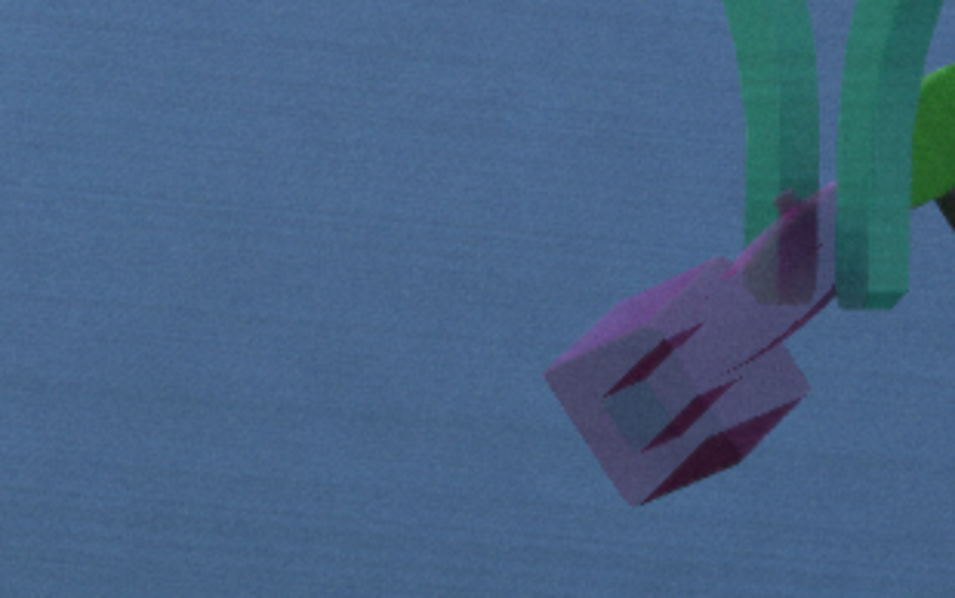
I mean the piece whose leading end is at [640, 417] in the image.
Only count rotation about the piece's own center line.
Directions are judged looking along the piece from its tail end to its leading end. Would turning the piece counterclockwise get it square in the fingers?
Yes
